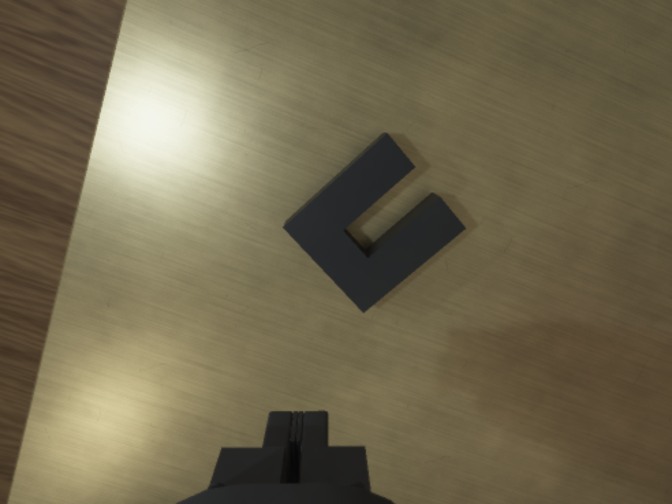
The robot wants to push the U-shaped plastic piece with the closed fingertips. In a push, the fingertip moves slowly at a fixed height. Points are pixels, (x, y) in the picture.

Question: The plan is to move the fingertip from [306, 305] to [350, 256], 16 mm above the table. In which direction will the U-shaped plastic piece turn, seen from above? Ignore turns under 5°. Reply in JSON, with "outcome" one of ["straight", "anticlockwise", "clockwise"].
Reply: {"outcome": "straight"}
